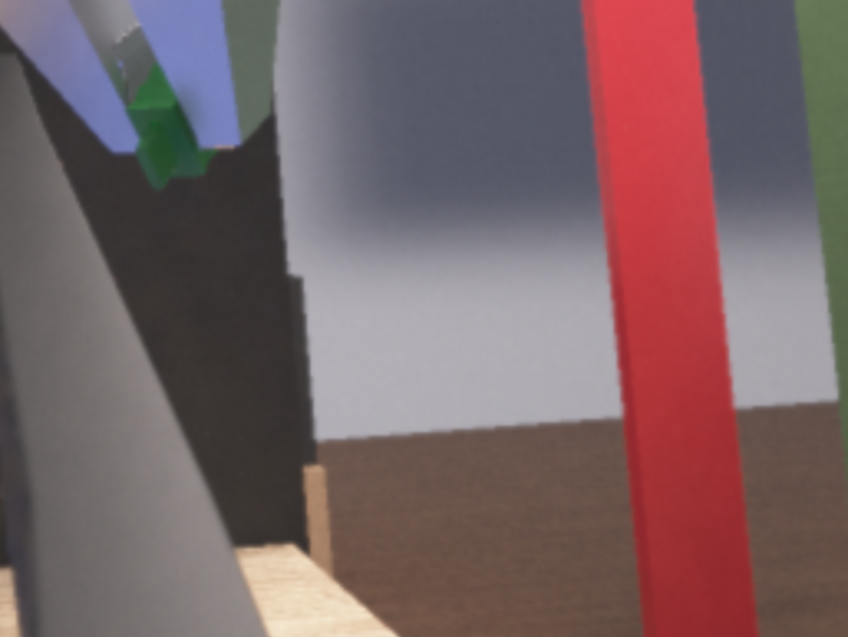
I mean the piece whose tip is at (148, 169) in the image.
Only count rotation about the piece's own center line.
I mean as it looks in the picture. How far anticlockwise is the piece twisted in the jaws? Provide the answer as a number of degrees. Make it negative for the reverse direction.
-3
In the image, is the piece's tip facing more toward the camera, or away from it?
toward
